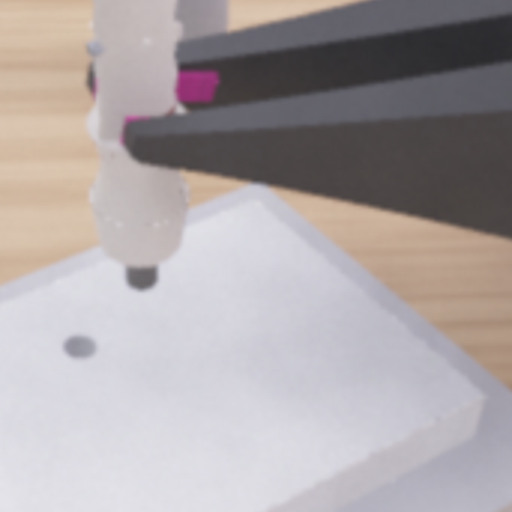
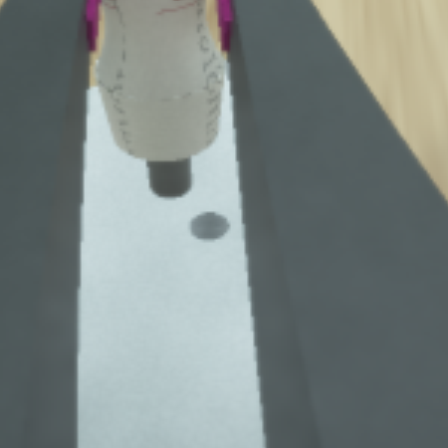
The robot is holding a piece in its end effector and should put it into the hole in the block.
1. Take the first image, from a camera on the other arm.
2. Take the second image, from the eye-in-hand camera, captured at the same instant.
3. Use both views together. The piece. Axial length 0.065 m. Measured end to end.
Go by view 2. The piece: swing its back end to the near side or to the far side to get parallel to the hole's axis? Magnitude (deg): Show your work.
If it were straight, the piece would be seen about 46° from end-on
It's seen about 51° from end-on
Its back end leans 51 - 46 = 5° to the far side, so its leading end points to the near side
Answer: near side, 5°

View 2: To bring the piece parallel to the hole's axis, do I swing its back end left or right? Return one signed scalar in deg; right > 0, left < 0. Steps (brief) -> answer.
Leading end at (171, 185)
20 mm back along its center line: (159, 62)
If it were straight, that would be at (159, 70)
The difference has a component of 0.1 px left
At about 8.15 px/mm, that's 0.1 / 8.15 = 0.0 mm
Its back end leans asin(0.0 / 20) = 0° that way
Answer: 0

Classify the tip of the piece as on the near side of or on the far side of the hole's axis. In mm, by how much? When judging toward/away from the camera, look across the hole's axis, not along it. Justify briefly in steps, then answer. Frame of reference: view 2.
View 2: leading end at (171, 185), hole at (209, 226)
View 1: leading end at (141, 280), hole at (79, 346)
Let g be the gap along the axis, d the offset away from view 2's camera, and s the offset to the right in view 2
s ≈ -5.0 mm
In view 2 it looks 6.0 mm out along the axis: 0.68 g + 0.74 d + 0.02 s = 6.0
In view 1 it looks 12.1 mm out along the axis: 0.71 g - 0.25 d + 0.66 s = 12.1
Solving: g = 18.6 mm, d = -8.8 mm
Answer: near side, 8.8 mm

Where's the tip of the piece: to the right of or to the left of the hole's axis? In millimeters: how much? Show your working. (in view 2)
Leading end at (171, 185), hole at (209, 226)
Gap along the axis ≈ 18.6 mm
Pushed straight in, it lands at (180, 269)
Its miss has a component of 32.5 px left
Scale that way ≈ 6.55 px/mm
Offset = 32.5 / 6.55 = 5.0 mm
Answer: left, 5.0 mm
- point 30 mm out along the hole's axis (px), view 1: (86, 220)
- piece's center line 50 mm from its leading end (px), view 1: (135, 38)
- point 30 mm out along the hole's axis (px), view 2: (199, 81)
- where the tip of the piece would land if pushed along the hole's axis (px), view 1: (135, 356)

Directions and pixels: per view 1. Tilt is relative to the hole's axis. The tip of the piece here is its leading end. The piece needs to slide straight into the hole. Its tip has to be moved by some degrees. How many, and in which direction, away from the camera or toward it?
2 degrees, toward the camera.

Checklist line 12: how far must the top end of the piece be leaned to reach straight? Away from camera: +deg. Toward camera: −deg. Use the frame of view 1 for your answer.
2°
